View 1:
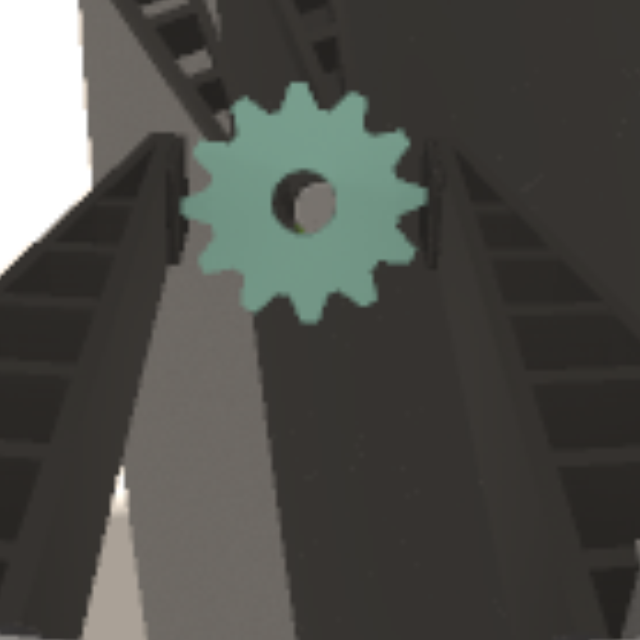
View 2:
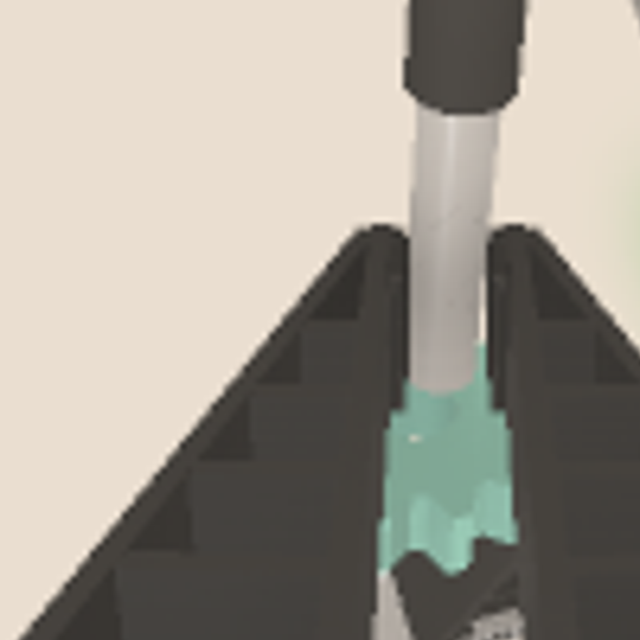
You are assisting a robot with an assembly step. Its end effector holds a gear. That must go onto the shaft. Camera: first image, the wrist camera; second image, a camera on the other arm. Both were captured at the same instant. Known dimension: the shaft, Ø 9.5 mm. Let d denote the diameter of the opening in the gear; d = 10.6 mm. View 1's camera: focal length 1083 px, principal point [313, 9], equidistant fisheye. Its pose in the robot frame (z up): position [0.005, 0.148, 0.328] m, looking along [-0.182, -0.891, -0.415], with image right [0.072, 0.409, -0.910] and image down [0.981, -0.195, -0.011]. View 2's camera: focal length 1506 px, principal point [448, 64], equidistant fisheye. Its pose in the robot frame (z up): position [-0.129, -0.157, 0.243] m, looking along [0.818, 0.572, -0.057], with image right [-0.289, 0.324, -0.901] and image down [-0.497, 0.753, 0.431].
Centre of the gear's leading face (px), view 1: [303, 202]
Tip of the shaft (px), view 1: [321, 210]
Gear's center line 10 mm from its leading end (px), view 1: [303, 202]
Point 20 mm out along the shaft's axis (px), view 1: [324, 210]
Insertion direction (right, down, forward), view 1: [-0.01, 0.18, 0.98]
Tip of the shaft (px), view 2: [437, 372]
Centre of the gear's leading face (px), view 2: [415, 408]
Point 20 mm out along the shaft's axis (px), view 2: [428, 481]
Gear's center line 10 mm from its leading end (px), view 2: [411, 463]
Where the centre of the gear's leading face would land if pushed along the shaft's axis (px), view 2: [417, 383]
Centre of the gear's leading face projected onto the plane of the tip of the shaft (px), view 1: [303, 202]

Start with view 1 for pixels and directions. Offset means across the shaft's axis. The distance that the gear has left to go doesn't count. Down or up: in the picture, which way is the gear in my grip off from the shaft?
up

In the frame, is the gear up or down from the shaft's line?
It's up from the line in the frame.

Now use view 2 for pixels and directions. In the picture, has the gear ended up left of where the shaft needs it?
Yes
